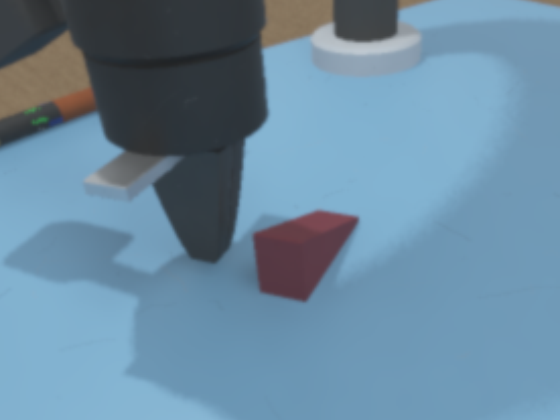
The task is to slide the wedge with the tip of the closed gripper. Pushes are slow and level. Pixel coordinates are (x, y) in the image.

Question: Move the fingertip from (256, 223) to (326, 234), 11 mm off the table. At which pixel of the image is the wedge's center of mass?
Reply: (303, 246)

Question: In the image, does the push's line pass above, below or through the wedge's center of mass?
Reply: Above it

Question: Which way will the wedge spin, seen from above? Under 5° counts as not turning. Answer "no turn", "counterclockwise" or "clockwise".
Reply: clockwise
